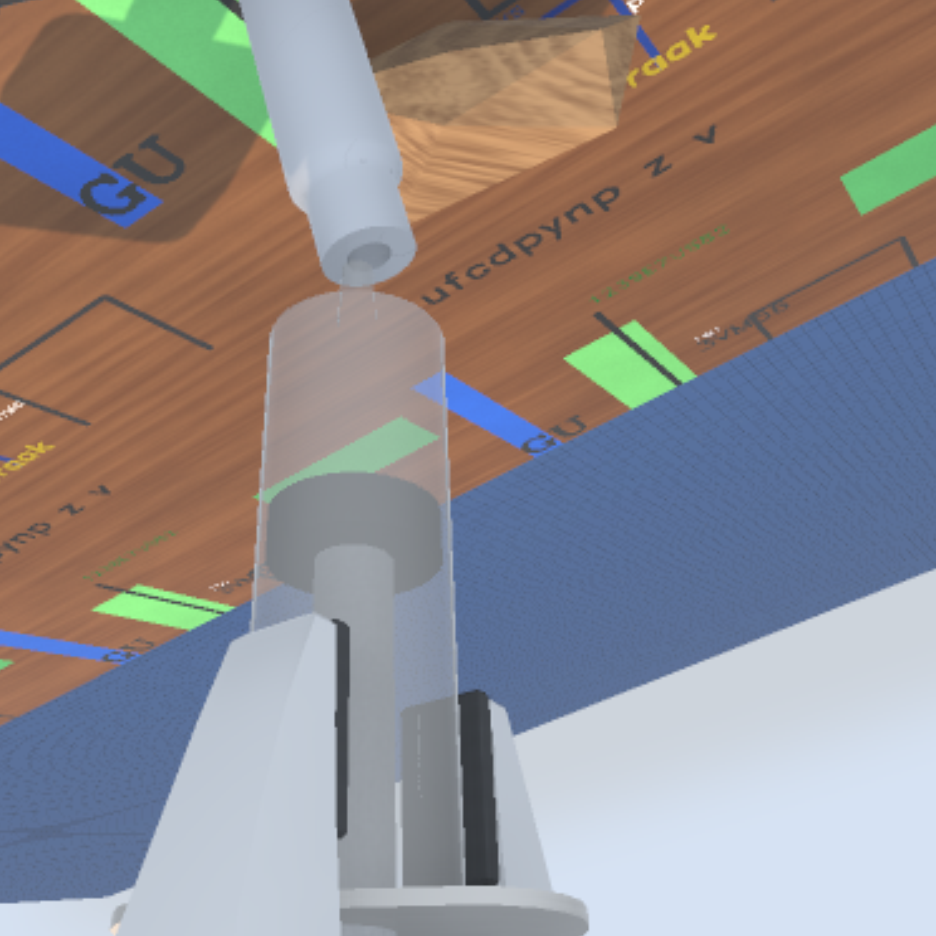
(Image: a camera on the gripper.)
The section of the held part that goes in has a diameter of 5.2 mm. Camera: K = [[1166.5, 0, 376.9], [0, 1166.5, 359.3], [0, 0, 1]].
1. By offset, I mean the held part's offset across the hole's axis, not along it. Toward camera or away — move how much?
1 mm toward the camera.
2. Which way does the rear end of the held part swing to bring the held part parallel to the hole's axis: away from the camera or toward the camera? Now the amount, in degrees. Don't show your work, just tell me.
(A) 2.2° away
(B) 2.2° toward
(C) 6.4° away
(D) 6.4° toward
C
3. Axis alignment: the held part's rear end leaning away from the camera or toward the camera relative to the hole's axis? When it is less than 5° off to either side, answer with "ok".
toward
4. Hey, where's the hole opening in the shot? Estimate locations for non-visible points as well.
x=369, y=257
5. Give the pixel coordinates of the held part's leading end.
x=357, y=269
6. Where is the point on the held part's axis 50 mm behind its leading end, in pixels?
x=353, y=617
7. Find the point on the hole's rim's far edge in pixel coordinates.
x=372, y=269
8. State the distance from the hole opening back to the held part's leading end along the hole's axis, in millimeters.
1 mm
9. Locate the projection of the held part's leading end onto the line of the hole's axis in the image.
x=370, y=261
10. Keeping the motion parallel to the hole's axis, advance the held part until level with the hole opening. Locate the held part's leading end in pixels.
x=356, y=266
